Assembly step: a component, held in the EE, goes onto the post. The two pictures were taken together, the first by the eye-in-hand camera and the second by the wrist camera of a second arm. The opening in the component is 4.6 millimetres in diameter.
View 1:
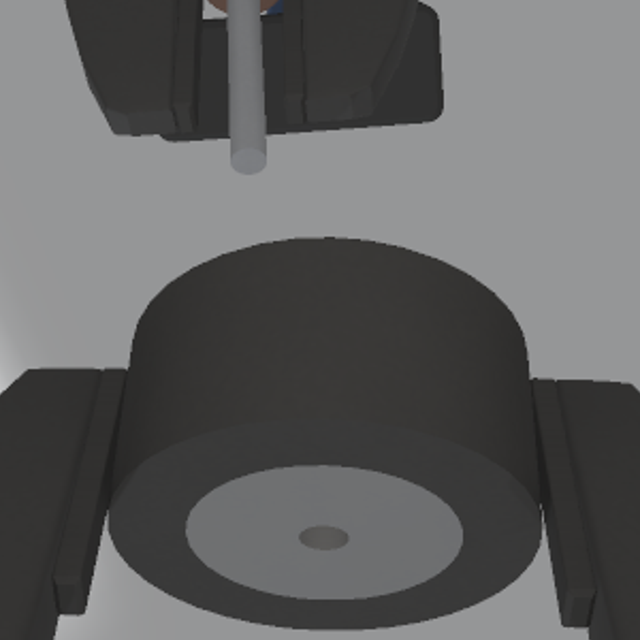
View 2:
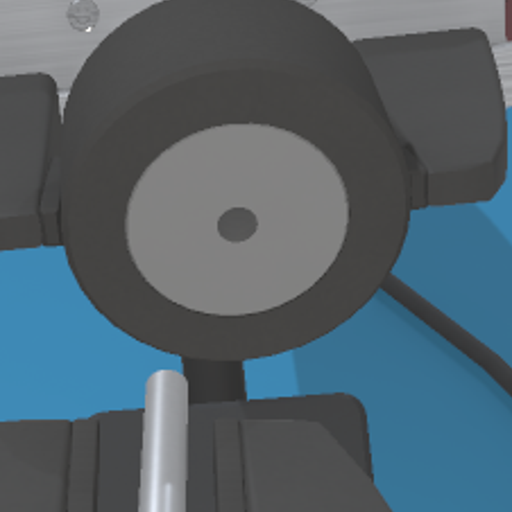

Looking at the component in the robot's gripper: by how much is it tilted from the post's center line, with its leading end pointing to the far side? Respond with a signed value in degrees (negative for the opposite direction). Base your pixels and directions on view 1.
-1
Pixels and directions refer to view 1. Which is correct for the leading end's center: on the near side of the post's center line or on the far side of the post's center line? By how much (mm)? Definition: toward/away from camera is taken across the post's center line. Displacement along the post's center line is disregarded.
2.2 mm to the far side
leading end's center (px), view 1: (329, 361)
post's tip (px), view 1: (248, 161)
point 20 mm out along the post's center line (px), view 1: (253, 299)
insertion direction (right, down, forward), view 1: [-0.06, -0.77, 0.64]
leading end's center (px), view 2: (237, 224)
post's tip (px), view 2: (167, 386)
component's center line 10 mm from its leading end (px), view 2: (228, 180)
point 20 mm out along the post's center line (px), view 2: (171, 276)
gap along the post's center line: 26.8 mm
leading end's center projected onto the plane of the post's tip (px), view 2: (241, 366)
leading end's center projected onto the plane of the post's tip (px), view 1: (314, 172)
